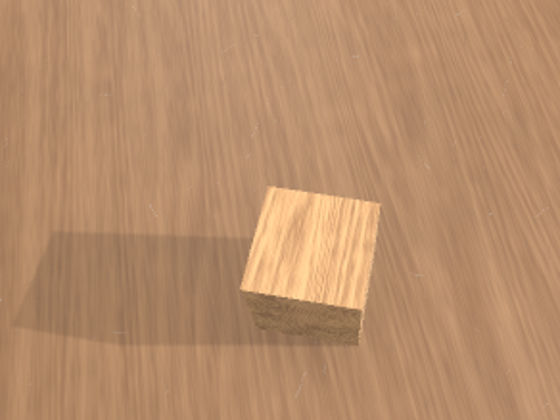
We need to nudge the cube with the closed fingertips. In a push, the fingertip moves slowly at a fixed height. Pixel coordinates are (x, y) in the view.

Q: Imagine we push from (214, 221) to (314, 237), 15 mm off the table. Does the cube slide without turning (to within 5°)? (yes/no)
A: no
